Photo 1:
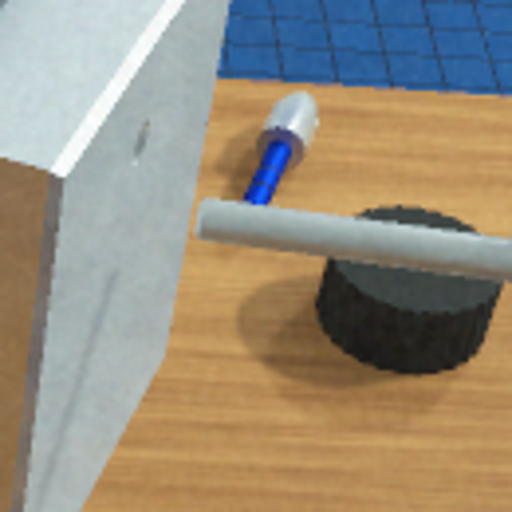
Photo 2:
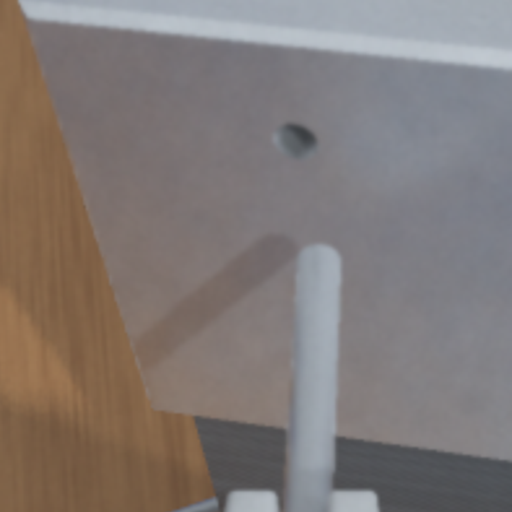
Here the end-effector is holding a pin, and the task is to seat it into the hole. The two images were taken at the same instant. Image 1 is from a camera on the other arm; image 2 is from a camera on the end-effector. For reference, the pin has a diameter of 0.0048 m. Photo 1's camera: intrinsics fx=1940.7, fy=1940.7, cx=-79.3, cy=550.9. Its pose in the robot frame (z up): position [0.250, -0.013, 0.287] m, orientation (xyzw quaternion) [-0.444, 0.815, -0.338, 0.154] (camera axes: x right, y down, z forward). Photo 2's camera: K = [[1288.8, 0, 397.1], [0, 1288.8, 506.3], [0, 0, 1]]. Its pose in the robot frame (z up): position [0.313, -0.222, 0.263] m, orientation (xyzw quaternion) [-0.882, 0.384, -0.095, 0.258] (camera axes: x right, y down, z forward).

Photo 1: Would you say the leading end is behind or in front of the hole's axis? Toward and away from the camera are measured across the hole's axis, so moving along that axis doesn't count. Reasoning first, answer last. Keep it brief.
Photo 1: leading end at [197, 218], hole at [140, 142]
Photo 2: leading end at [319, 256], hole at [296, 141]
Let g be the gap along the axis, d the offset away from photo 1's camera, and s the offset downward in photo 1
s ≈ 6.2 mm
In photo 1 it looks 8.5 mm out along the axis: 0.98 g + 0.2 d = 8.5
In photo 2 it looks 6.5 mm across the axis (right is positive): 0.96 d - 0.28 s = 6.5
Solving: g = 6.9 mm, d = 8.6 mm
=> behind
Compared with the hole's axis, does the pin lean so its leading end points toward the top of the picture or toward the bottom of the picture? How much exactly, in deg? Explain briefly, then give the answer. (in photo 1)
Leading end at [197, 218]
30 mm back along its center line: [466, 254]
If it were straight, that would be at [457, 295]
The difference has a component of 41.0 px toward the top of the picture
At about 9.3 px/mm, that's 41.0 / 9.3 = 4.4 mm
Its tail end leans asin(4.4 / 30) = 8° that way, so its leading end points toward the bottom of the picture
=> down, 8 degrees
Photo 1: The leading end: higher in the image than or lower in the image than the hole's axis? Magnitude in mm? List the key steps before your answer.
Leading end at [197, 218], hole at [140, 142]
Gap along the axis ≈ 7.0 mm
Pushed straight in, it lands at [139, 201]
Its miss has a component of 56.6 px toward the bottom of the picture
Scale that way ≈ 9.18 px/mm
Offset = 56.6 / 9.18 = 6.2 mm
=> lower, 6.2 mm
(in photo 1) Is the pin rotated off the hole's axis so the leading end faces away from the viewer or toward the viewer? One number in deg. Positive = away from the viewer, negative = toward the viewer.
-8
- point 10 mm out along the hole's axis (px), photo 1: [228, 167]
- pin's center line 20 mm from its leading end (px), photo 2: [312, 395]
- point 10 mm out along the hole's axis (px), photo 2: [273, 207]
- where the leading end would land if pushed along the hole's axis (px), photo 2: [333, 211]
